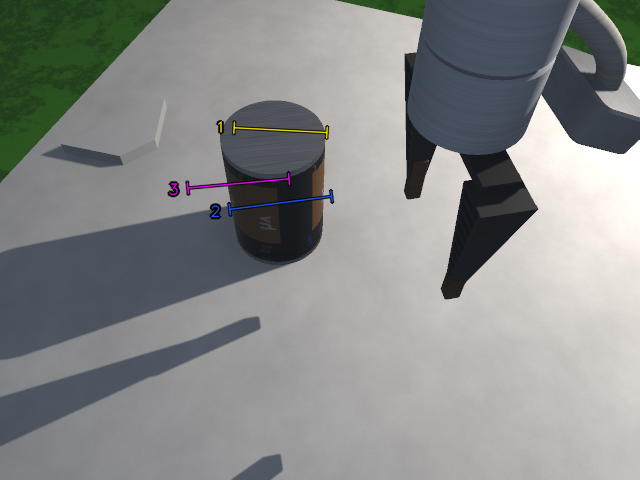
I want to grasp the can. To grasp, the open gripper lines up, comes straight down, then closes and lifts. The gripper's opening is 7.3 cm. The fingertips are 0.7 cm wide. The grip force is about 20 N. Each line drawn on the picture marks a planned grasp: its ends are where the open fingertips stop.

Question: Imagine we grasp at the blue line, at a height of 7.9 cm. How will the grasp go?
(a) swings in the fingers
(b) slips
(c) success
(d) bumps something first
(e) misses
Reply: b
